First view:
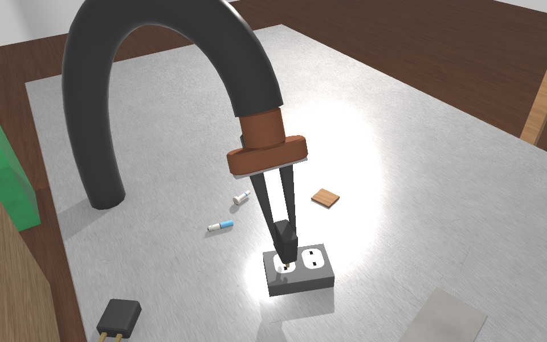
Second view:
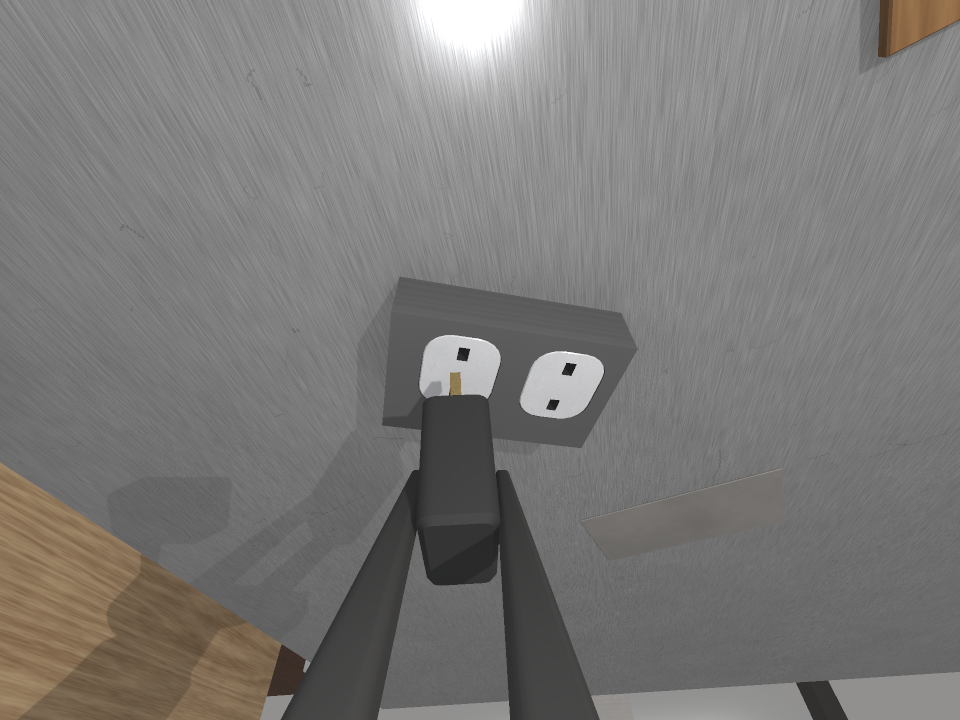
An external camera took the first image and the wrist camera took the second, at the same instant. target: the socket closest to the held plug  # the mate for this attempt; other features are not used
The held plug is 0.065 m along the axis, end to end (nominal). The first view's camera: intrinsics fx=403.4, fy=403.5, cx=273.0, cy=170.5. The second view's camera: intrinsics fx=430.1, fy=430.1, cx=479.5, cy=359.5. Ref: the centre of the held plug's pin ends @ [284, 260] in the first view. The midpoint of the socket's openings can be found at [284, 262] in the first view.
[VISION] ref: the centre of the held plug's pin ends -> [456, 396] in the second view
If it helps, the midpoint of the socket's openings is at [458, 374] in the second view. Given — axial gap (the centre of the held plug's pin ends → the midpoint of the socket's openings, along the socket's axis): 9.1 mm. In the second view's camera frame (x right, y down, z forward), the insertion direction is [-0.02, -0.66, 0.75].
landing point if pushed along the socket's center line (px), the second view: [457, 381]

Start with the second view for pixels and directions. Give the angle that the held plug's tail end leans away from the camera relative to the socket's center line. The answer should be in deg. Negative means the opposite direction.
0.8

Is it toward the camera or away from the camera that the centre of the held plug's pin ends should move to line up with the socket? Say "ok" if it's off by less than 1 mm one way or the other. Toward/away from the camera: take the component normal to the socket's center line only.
toward
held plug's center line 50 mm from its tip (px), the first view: [285, 237]

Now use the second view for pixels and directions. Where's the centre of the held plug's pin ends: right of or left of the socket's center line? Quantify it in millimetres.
left, 1 mm

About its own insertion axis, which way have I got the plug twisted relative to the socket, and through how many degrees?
Counterclockwise, through 11.4 degrees.

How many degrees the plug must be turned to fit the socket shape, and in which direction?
11.4° clockwise
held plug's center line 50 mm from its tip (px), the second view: [459, 509]
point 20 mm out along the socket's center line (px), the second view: [457, 409]
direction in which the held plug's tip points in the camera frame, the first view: [-0.01, 0.79, 0.61]
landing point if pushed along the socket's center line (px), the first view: [284, 264]

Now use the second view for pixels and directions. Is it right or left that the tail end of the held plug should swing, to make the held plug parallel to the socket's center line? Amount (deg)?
left, 2.4°
